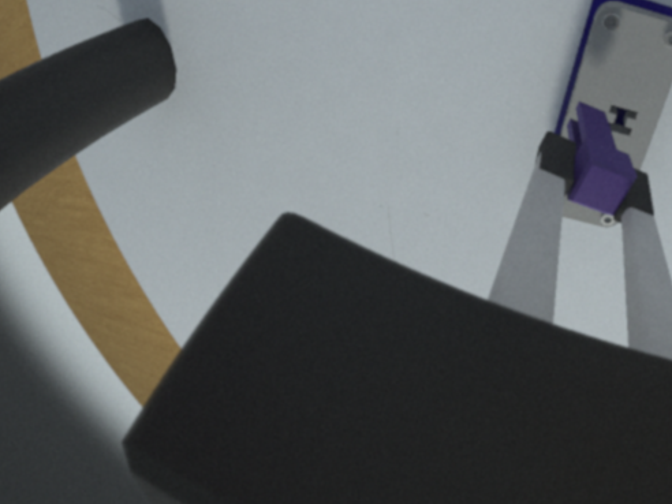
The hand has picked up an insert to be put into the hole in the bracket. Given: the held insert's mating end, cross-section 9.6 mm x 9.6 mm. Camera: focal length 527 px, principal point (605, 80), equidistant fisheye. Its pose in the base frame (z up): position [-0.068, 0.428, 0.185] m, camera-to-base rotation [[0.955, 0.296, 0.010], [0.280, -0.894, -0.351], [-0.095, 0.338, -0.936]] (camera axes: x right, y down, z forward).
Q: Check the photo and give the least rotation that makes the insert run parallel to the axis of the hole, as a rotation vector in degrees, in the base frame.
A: [3, -7, 0]
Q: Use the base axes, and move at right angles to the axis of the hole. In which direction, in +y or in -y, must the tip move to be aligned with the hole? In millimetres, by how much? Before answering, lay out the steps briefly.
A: Move right ≈ 12.0 mm, along [0.97, 0.24, -0.08]
Move away from the camera ≈ 5.4 mm, along [0.24, -0.97, -0.02]
y: 12.0 × 0.24 + 5.4 × -0.97 = -2.4 mm
Final answer: 2.4 mm -y
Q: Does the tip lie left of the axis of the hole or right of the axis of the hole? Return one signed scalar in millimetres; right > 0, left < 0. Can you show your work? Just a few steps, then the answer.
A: Tip at (585, 118), hole at (620, 120)
Gap along the axis ≈ 11.0 mm
Pushed straight in, it lands at (587, 105)
Its miss has a component of 33.8 px left
Scale that way ≈ 2.82 px/mm
Offset = 33.8 / 2.82 = 12.0 mm
Final answer: -12.0
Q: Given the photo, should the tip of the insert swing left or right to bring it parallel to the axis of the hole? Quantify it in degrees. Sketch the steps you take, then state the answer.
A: Tip at (585, 118)
30 mm back along its center line: (595, 161)
If it were straight, that would be at (580, 163)
The difference has a component of 14.9 px right
At about 3.54 px/mm, that's 14.9 / 3.54 = 4.2 mm
Its back end leans asin(4.2 / 30) = 8° that way, so its tip points left
Final answer: 8 degrees right
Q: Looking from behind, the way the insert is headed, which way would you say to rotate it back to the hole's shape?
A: Counterclockwise.
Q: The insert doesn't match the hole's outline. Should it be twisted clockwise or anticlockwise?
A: anticlockwise
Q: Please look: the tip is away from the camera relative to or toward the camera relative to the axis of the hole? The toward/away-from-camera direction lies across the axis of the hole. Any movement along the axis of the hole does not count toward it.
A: Toward
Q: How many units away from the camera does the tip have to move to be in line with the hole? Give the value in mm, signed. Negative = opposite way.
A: 5.4
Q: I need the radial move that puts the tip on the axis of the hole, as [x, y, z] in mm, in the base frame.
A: [12.9, -2.4, -1.1]
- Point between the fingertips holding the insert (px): (594, 161)
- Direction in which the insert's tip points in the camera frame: [-0.13, -0.34, 0.93]
